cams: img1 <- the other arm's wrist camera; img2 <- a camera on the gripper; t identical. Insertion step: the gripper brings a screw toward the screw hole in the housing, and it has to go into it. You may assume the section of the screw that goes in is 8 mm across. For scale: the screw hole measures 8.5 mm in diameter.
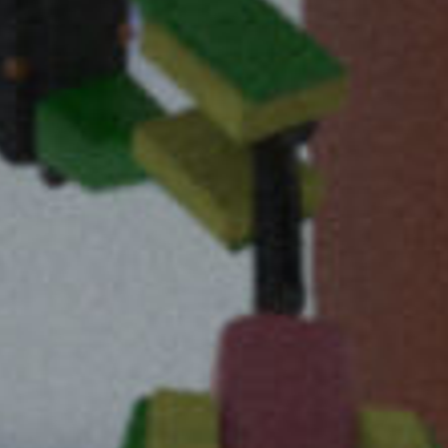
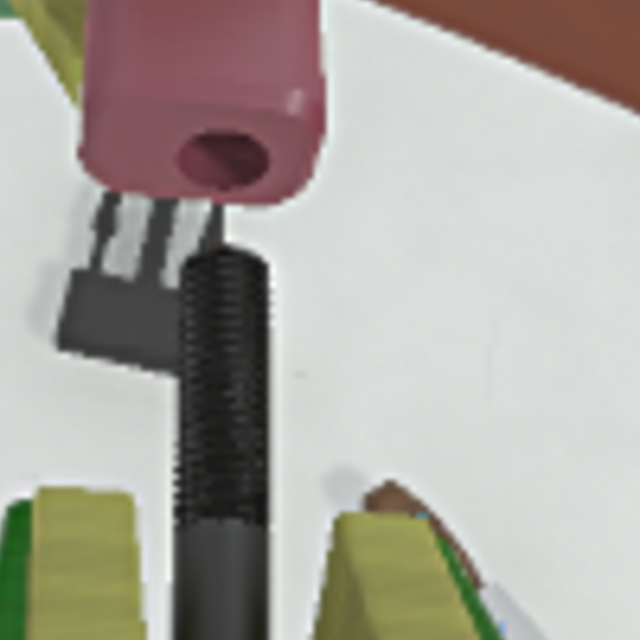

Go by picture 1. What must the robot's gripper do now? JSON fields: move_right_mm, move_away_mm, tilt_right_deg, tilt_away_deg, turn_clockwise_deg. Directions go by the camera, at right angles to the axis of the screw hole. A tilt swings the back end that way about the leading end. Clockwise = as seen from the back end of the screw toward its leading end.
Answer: {"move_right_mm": 0.0, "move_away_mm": 0.0, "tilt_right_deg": 0, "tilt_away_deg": 0, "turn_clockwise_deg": 0}
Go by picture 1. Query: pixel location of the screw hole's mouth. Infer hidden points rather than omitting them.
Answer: (279, 373)
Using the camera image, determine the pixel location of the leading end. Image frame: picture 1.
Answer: (279, 306)
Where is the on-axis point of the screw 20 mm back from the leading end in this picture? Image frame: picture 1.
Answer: (277, 211)
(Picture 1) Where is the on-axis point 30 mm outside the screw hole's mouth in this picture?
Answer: (277, 219)
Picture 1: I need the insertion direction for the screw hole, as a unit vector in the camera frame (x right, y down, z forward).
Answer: [-0.10, 0.82, -0.56]
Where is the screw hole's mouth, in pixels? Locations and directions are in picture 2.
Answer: (223, 161)
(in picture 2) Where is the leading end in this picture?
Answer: (224, 269)
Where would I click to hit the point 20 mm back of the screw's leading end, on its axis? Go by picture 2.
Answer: (223, 475)
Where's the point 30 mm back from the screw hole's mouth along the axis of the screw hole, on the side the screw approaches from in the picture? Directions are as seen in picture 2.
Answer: (223, 454)
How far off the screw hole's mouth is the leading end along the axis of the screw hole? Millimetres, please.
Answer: 12 mm
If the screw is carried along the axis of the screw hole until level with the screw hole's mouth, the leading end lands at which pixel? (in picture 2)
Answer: (223, 161)
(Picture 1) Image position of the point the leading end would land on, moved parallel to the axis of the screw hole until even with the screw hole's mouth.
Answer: (279, 373)
